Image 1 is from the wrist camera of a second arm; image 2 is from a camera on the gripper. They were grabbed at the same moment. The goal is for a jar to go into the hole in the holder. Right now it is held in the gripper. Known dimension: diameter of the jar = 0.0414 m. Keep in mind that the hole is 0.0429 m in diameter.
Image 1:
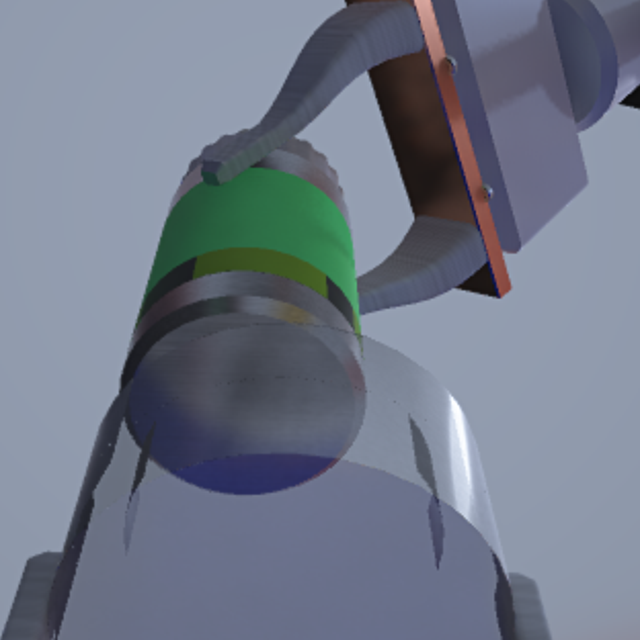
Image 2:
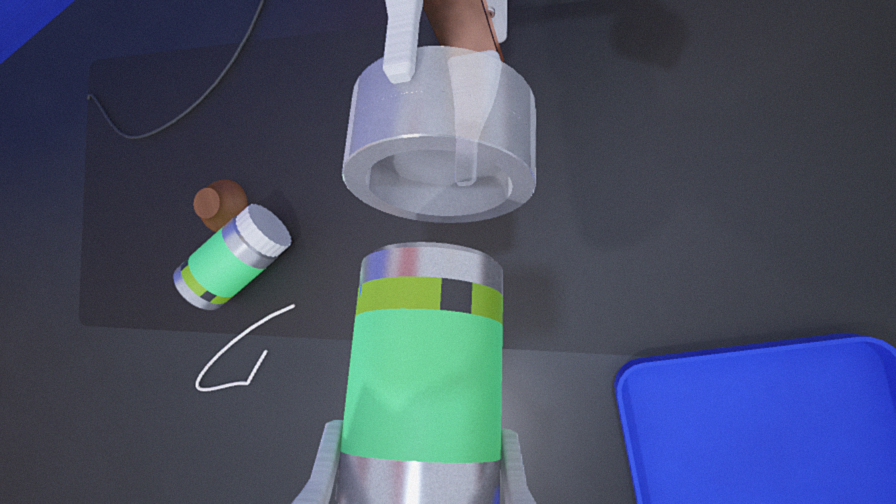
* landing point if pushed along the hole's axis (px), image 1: (233, 498)
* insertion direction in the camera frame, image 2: [0.05, -0.95, 0.31]
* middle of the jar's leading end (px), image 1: (242, 408)
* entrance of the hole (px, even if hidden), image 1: (285, 484)
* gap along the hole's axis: 0.0210 m
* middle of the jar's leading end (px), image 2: (433, 263)
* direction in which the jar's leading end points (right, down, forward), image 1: [0.00, 0.43, -0.90]
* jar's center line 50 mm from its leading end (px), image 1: (256, 260)
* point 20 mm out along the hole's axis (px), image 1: (287, 398)
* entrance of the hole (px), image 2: (438, 187)
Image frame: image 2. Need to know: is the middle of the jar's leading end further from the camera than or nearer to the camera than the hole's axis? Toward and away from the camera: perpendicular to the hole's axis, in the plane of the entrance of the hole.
further
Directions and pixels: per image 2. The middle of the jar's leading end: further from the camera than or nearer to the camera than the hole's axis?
further
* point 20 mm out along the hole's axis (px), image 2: (434, 251)
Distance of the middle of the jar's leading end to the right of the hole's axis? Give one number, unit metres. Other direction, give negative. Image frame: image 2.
-0.0003
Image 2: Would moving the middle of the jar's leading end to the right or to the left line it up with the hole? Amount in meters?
right, 0.0003 m
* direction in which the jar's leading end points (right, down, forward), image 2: [0.05, -0.95, 0.31]
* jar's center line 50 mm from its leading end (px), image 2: (421, 444)
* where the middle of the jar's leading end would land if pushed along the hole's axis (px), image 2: (437, 198)
